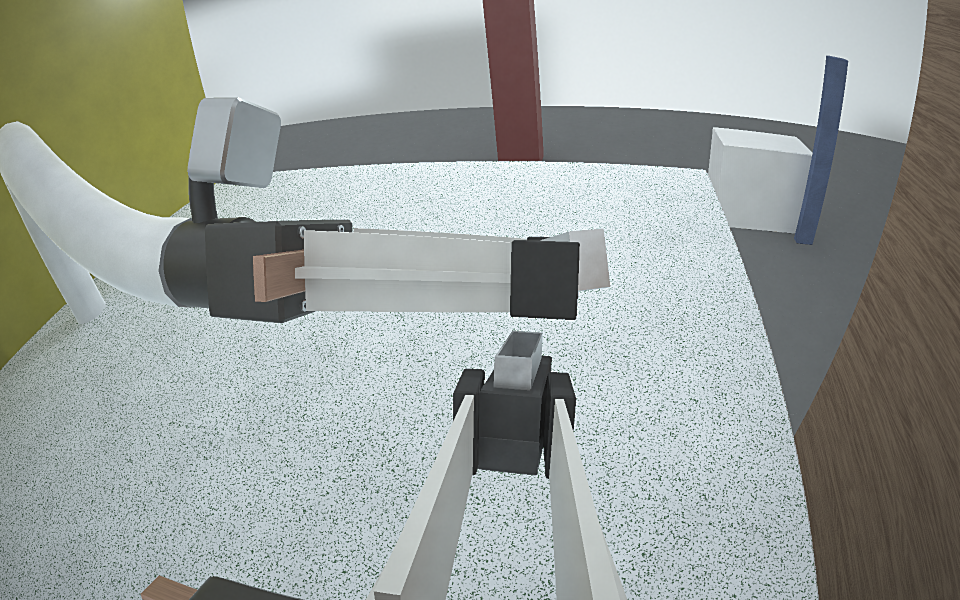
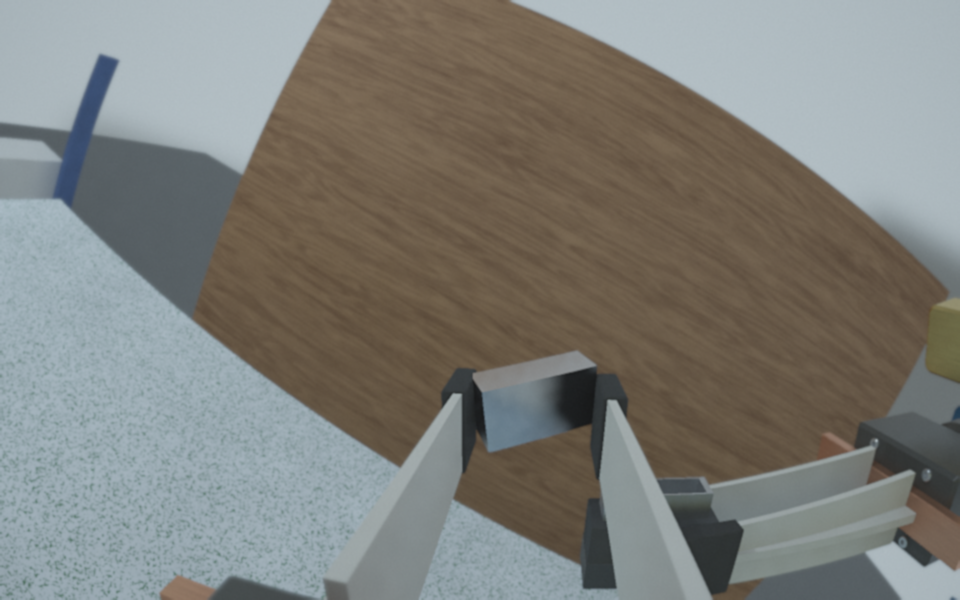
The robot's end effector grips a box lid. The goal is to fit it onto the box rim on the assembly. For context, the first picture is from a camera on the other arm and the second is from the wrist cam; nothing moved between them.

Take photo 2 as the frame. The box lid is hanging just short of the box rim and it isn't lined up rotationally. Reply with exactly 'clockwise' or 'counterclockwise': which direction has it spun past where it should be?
counterclockwise

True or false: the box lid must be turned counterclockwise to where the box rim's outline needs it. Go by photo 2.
False

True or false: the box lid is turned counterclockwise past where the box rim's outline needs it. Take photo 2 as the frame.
True

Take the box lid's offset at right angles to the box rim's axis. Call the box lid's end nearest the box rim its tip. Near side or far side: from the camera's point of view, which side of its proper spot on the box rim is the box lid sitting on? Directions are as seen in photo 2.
Far side

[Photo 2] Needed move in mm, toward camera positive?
9.8 mm

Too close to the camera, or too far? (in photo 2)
Too far.

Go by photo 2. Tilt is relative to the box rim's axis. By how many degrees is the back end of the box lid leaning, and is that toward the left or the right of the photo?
4°, toward the left.

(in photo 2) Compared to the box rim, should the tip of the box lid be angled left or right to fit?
Left.

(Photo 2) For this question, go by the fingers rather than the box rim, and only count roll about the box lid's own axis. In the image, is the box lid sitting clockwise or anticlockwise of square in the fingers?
anticlockwise

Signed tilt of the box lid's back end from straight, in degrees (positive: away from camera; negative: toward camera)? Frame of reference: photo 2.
-10°

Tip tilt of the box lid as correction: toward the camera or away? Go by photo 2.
As correction, the tip should be tilted 10° toward the camera.

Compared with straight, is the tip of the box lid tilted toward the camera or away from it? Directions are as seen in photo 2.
The tip is tilted 10° away from the camera.

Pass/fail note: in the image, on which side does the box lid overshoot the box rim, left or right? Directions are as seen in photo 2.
Left

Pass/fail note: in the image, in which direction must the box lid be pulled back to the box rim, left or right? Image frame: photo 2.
Right

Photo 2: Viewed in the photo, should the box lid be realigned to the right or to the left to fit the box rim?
Right
